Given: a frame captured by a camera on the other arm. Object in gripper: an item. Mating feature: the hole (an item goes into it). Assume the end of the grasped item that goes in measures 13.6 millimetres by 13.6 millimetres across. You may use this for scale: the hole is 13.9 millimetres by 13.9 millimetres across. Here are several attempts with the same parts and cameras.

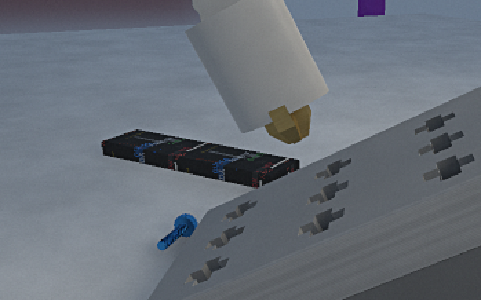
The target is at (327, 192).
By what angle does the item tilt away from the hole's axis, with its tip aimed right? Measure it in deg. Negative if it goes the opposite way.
0
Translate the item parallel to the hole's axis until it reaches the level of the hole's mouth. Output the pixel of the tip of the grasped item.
(327, 192)

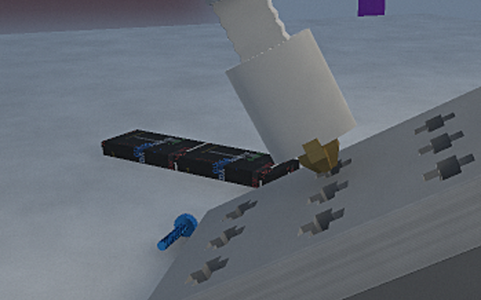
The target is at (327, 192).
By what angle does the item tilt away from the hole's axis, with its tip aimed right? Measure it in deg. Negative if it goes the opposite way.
0
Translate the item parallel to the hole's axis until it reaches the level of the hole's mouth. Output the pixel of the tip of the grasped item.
(332, 177)

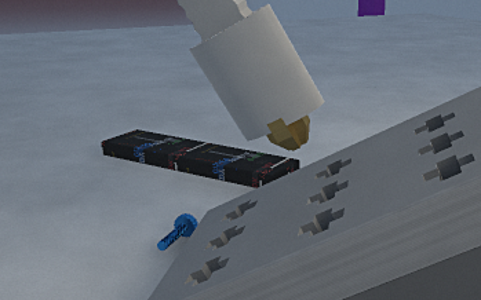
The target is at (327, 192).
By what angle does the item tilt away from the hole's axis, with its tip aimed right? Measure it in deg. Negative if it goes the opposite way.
3
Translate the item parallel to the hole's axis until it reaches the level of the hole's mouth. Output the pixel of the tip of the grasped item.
(319, 183)
